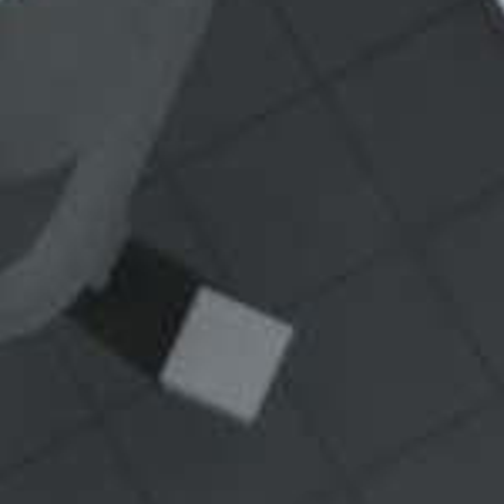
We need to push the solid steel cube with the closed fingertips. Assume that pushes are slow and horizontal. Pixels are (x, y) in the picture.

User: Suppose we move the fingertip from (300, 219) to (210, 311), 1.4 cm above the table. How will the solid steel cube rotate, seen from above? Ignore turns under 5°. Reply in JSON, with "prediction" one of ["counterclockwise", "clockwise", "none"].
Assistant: {"prediction": "counterclockwise"}
